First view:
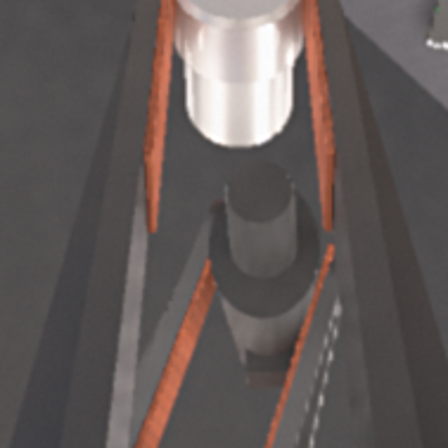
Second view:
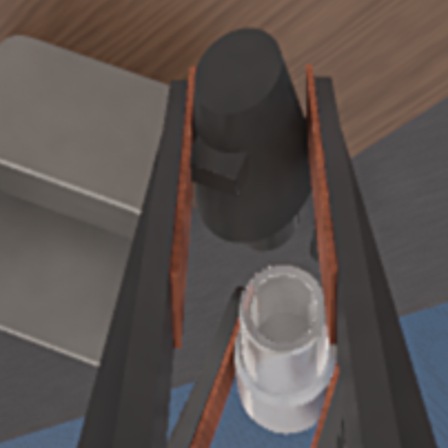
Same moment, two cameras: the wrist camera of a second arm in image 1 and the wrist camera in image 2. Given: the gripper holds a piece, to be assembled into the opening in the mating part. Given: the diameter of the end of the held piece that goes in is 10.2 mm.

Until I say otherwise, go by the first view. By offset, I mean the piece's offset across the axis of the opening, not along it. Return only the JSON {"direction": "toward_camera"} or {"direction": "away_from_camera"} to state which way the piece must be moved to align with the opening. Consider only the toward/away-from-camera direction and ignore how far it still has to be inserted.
{"direction": "toward_camera"}
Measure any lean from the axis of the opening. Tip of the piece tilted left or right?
Left
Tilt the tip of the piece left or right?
Right
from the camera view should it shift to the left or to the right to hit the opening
to the left
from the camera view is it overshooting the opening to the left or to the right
to the right
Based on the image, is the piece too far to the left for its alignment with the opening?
No
